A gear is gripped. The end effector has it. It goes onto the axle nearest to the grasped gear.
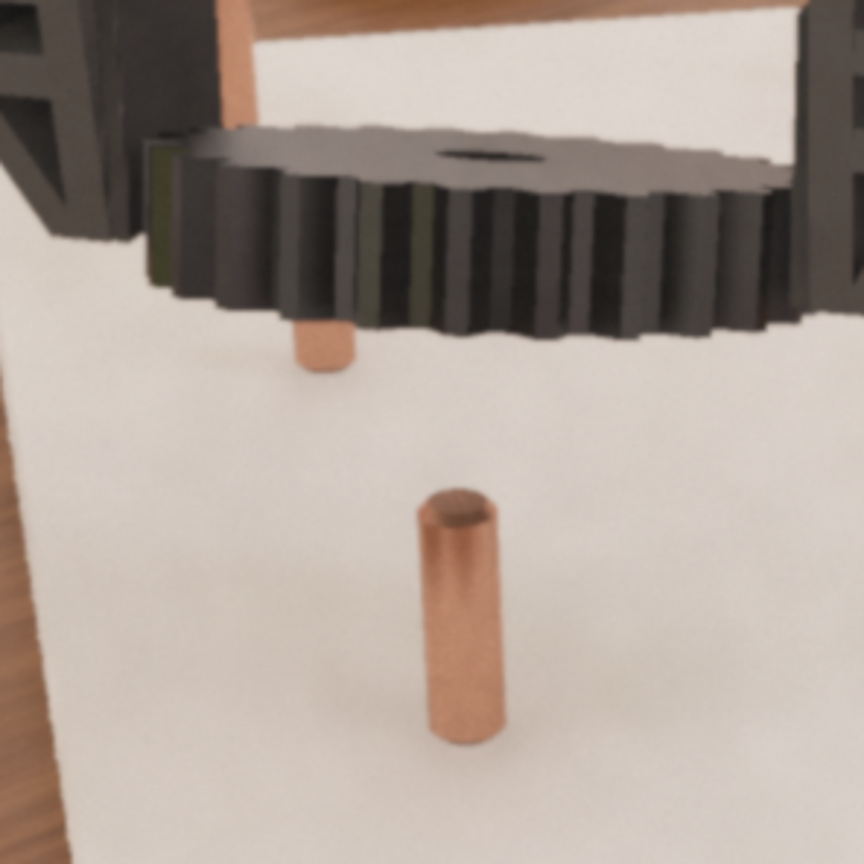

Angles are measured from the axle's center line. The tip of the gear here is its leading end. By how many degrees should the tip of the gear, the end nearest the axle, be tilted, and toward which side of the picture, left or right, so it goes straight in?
4° to the right
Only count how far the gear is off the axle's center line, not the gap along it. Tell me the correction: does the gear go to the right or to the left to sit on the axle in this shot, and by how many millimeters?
To the left, 3 millimeters
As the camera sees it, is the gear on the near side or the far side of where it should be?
the far side
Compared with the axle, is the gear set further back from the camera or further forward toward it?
Further back
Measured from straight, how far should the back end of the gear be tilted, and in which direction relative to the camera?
14°, toward the camera
